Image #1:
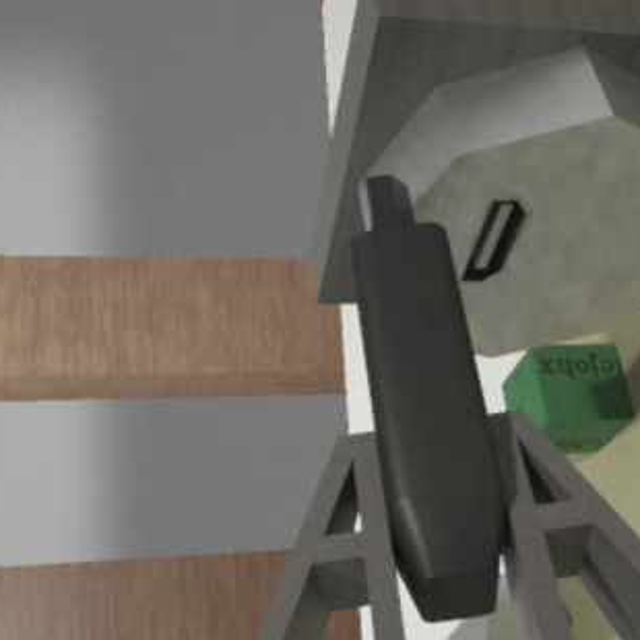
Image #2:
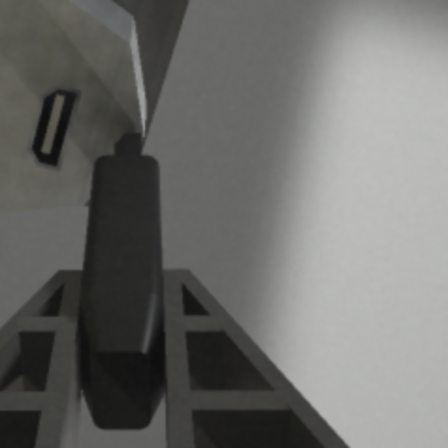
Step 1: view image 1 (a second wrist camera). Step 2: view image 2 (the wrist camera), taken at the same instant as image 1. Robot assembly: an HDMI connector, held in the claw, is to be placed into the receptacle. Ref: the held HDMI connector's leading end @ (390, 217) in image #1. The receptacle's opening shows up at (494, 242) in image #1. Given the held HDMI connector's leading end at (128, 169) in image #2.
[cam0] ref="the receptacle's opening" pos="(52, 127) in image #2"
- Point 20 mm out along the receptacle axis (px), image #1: (535, 378)
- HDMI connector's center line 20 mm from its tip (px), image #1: (416, 360)
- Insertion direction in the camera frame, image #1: [-0.14, -0.83, 0.54]
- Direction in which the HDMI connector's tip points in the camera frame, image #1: [-0.11, -0.83, 0.55]
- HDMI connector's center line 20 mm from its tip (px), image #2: (125, 247)
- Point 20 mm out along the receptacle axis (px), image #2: (33, 198)
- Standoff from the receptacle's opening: 0.0 cm
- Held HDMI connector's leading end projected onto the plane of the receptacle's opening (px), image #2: (128, 168)
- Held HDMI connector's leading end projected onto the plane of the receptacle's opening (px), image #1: (390, 216)
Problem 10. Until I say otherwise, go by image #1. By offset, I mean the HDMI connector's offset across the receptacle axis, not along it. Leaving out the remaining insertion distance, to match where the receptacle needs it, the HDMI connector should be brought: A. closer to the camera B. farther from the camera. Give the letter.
B
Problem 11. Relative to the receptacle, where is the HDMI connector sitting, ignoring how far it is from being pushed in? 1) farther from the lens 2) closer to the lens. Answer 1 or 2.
2
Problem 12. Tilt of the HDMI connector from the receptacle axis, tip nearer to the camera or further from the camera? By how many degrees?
0.6° further
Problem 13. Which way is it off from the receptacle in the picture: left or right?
Left
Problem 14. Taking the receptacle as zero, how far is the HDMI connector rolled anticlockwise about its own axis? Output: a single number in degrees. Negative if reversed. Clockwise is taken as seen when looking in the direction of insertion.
15.8
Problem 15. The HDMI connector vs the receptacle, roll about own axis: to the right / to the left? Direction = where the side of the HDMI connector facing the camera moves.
Left
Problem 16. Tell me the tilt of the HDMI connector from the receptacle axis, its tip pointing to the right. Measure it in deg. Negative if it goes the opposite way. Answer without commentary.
1.5
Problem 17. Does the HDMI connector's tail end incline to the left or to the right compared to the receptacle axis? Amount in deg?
1.5° left
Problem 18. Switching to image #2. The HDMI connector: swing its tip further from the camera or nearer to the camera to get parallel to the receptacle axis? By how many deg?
0.1° further
